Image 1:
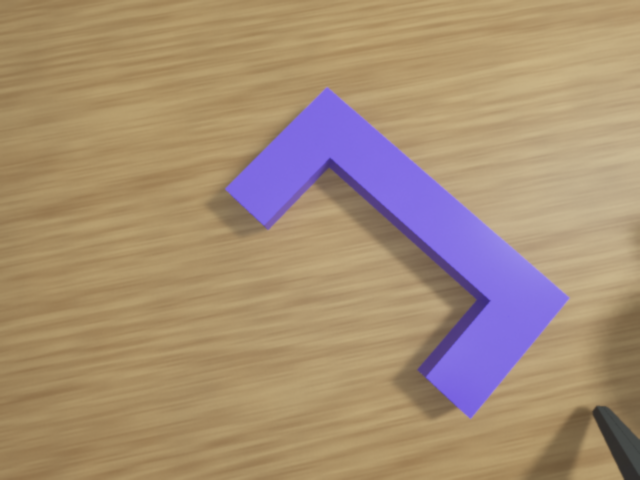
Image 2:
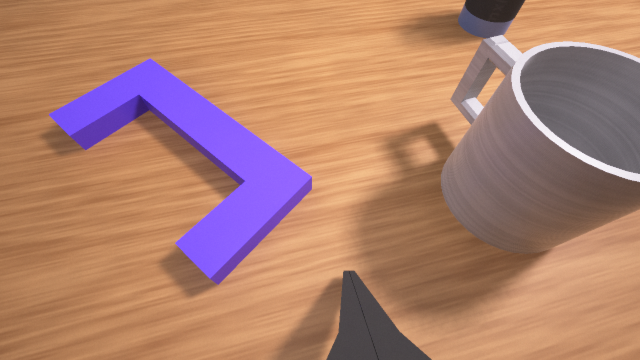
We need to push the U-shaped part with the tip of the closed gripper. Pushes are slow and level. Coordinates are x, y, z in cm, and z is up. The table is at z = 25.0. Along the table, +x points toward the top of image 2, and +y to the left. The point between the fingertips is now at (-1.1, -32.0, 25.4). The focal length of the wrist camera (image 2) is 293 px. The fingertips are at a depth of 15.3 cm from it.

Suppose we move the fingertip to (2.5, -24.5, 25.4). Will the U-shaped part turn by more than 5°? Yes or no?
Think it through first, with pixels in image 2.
The push goes from (348, 274) to (215, 210).
In image 2, it goes mostly left.
The center of mass is at (190, 141).
The push's line passes below the center of mass.
Pushing left, below the center of mass, turns it clockwise.
Answer: Yes

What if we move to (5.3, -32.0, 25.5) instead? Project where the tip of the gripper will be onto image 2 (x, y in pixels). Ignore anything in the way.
(343, 172)

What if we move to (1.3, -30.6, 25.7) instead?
(320, 229)

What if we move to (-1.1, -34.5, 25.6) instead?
(395, 274)
